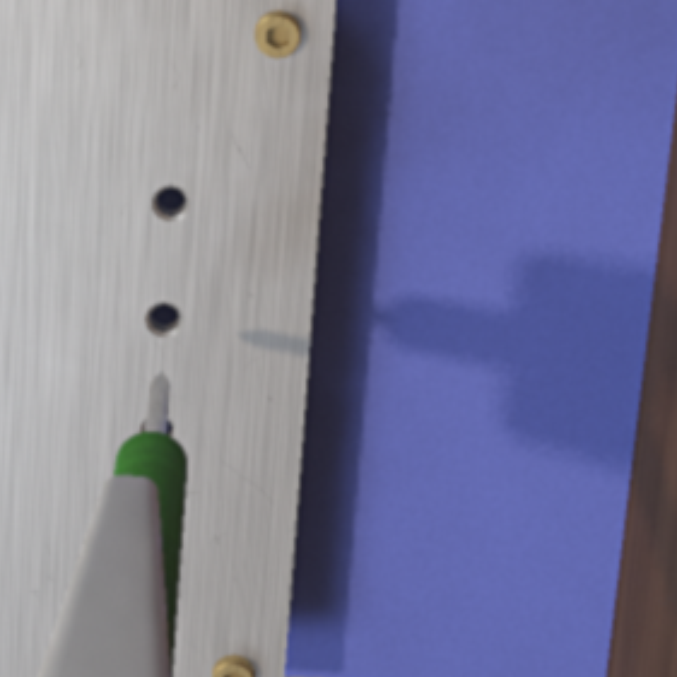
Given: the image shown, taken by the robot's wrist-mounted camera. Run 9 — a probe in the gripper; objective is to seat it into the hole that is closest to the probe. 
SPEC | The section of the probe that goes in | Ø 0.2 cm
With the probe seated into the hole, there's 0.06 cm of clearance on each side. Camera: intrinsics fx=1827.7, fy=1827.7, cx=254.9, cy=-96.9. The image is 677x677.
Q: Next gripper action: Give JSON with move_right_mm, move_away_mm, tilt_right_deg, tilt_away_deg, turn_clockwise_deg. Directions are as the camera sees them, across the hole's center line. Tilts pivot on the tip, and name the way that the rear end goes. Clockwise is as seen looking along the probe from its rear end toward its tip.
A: {"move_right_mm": -0.3, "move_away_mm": 0.0, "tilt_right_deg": 0, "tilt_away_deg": 0, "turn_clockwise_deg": 0}

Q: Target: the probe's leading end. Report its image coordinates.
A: x=161, y=371

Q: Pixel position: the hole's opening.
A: x=164, y=319

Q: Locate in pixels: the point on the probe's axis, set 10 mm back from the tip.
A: x=156, y=422

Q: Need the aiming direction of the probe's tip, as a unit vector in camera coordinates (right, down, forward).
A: [0.00, -0.22, 0.97]

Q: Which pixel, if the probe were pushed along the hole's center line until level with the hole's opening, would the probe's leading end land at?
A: x=167, y=320

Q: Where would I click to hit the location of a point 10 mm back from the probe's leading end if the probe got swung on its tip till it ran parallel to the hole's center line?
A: x=156, y=423

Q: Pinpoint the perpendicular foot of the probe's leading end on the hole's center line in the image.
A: x=158, y=371
